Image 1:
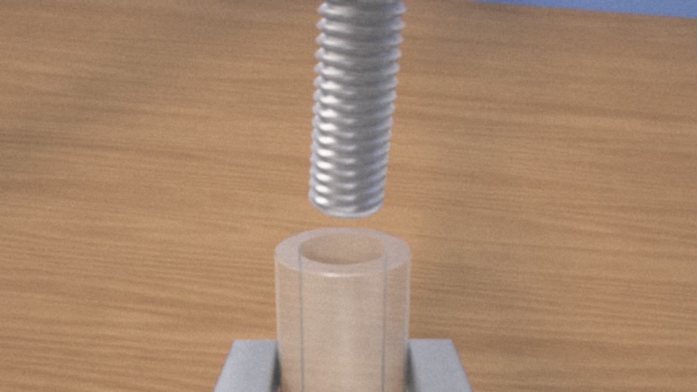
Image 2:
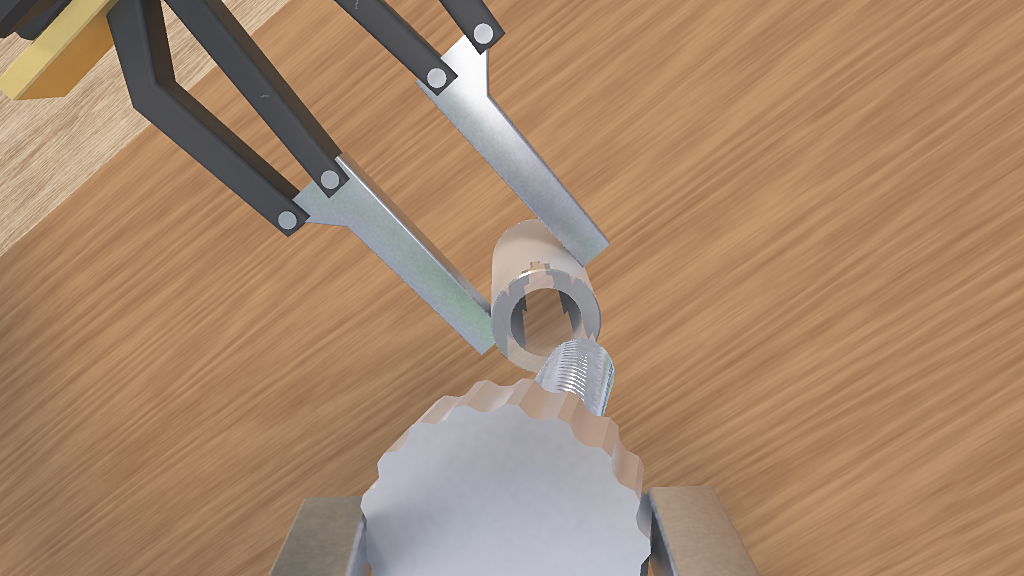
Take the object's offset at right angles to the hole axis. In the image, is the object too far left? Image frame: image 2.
No
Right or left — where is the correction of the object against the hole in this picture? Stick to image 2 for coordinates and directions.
Left
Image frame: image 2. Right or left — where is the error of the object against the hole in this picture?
Right
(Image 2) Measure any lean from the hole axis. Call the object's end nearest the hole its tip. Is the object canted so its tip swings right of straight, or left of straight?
Right
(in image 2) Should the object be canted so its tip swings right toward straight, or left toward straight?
Left
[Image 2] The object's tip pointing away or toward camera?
away
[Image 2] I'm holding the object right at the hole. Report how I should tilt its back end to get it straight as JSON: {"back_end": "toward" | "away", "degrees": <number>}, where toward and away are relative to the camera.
{"back_end": "away", "degrees": 9}
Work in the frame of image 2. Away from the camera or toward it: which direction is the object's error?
Away from the camera.
